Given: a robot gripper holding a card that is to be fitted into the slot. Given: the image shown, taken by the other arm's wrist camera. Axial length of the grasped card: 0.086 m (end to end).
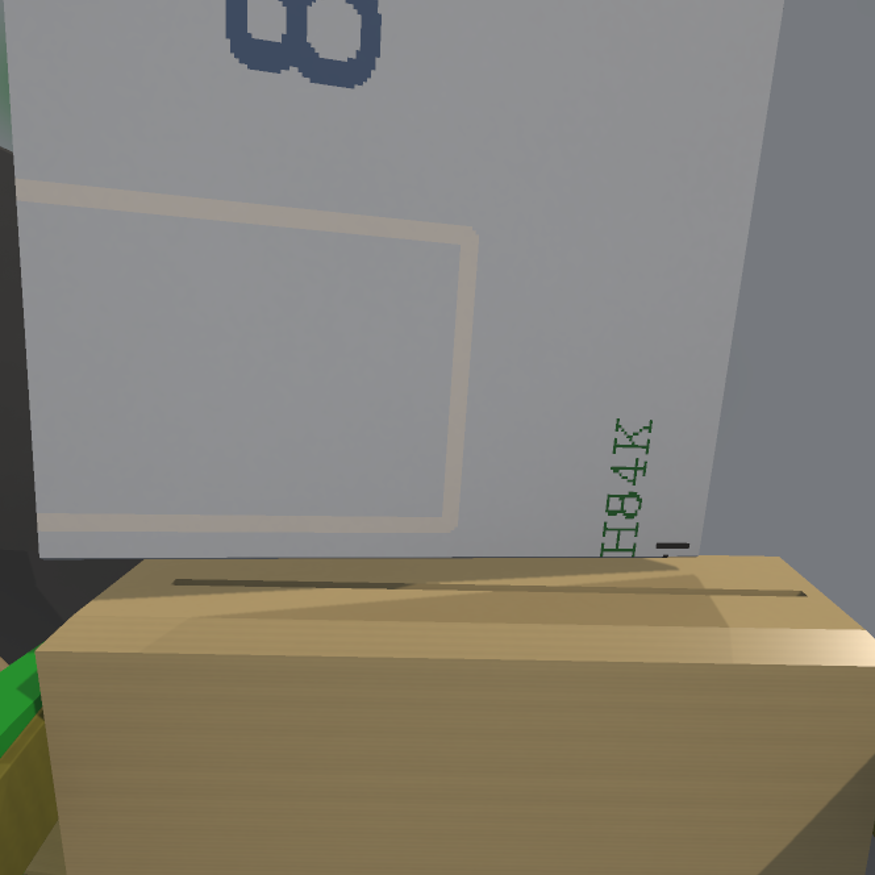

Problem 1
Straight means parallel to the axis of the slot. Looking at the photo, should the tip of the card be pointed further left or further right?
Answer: It should be pointed further right.
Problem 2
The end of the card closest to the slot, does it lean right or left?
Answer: It leans left.
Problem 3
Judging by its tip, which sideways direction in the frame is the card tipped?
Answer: Left
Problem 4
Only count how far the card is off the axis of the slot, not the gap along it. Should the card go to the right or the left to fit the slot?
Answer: It should go to the right.
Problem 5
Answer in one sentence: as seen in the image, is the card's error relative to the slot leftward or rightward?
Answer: Its error is leftward.
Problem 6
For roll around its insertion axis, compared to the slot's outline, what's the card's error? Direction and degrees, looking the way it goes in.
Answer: Counterclockwise 12°
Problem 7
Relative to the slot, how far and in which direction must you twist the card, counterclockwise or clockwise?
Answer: Twist it 12° clockwise.
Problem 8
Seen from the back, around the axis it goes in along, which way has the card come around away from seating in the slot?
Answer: Counterclockwise
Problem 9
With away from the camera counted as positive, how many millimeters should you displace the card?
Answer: 1.0 mm
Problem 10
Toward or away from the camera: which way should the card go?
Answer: Away from the camera
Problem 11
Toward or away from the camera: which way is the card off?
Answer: Toward the camera
